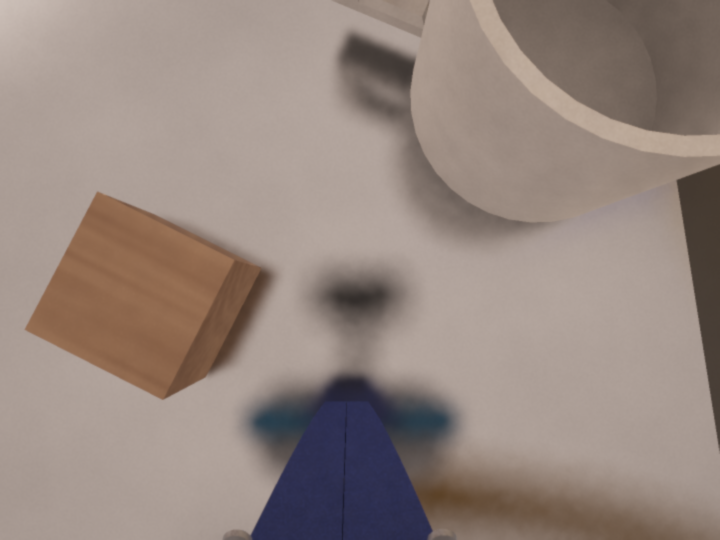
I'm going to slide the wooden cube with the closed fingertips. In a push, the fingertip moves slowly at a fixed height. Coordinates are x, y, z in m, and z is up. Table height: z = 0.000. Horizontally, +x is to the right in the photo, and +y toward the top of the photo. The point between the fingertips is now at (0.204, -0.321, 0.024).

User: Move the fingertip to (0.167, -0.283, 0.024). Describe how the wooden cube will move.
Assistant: It slides, and turns counterclockwise by about 20° (seen from above).

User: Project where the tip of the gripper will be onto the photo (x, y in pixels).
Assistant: (205, 261)
